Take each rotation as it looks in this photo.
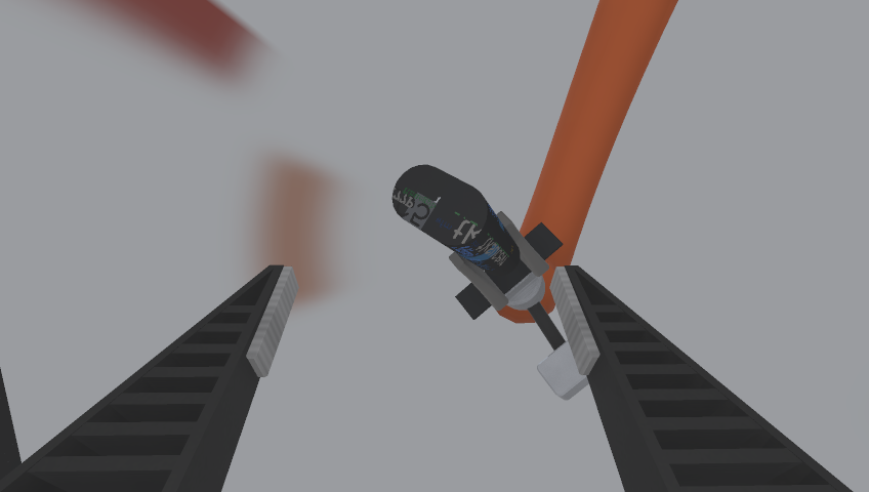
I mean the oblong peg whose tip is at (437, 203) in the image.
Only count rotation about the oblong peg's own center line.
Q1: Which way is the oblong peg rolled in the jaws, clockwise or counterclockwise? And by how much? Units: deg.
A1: counterclockwise, 17°
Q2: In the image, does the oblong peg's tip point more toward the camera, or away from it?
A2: toward
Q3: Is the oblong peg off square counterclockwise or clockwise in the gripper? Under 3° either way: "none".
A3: counterclockwise
